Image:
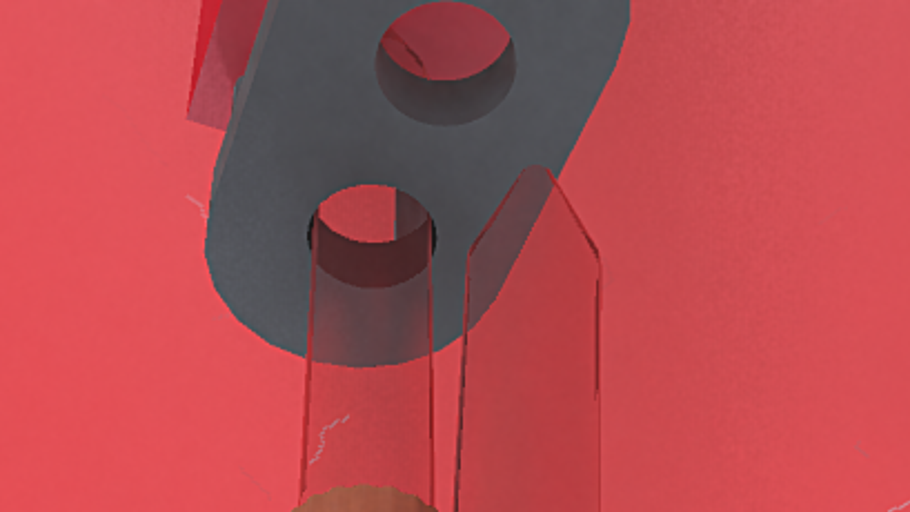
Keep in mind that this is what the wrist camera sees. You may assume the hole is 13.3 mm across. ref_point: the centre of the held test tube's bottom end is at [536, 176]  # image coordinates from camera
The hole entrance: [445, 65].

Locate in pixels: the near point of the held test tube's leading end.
[535, 164]
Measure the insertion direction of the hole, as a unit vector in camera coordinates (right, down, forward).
[-0.02, -0.79, 0.62]
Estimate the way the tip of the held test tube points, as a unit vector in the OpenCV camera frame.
[0.05, -0.86, 0.51]
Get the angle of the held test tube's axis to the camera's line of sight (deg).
45
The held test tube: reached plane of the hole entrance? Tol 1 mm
no
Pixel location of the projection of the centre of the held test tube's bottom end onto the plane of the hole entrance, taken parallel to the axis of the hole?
[532, 122]
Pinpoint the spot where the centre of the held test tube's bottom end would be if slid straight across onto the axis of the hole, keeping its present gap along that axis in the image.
[447, 119]
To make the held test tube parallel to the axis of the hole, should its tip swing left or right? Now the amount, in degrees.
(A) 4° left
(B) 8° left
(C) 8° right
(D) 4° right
A
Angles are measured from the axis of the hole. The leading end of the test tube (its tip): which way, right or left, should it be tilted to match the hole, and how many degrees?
Left, 4°
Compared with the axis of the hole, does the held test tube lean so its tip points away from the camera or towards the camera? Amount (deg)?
8° towards
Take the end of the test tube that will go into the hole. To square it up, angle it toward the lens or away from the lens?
Away from the lens
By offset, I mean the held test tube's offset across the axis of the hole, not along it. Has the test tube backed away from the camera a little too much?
Yes
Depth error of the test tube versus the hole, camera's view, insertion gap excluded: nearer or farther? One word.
farther
